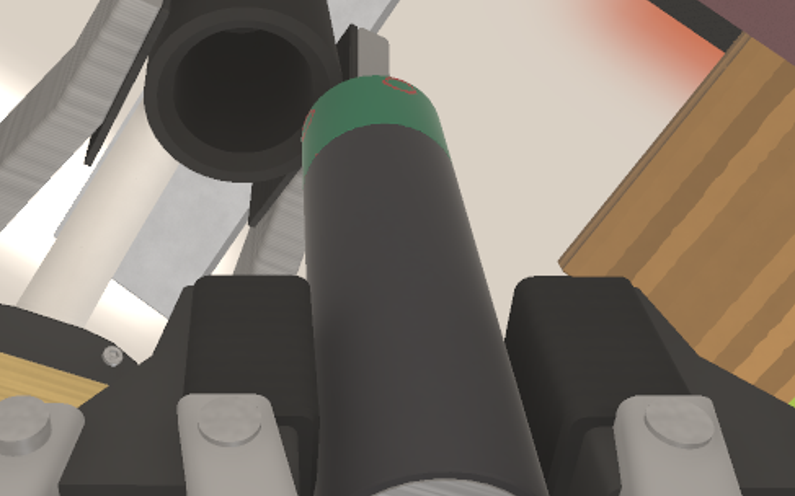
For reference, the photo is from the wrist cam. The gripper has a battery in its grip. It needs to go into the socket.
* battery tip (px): (370, 137)
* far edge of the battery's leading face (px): (375, 195)
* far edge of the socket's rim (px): (254, 159)
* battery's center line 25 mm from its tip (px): (388, 247)
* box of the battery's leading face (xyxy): [301, 74, 440, 196]
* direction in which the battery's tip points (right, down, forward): [0.03, -0.57, 0.82]
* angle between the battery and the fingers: 1.3°
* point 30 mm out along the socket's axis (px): (248, 243)
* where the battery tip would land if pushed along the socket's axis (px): (368, 125)
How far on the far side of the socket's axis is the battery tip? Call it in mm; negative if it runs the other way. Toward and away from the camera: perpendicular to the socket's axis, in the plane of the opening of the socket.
6.5
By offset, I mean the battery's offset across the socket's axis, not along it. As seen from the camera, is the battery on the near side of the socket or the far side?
far
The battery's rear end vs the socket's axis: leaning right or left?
left
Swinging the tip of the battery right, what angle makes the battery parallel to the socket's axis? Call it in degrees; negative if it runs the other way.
-2.3
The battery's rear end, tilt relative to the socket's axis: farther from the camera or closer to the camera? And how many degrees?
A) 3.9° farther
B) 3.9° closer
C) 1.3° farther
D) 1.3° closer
B
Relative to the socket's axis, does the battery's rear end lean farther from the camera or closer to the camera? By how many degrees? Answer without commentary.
3.9° closer
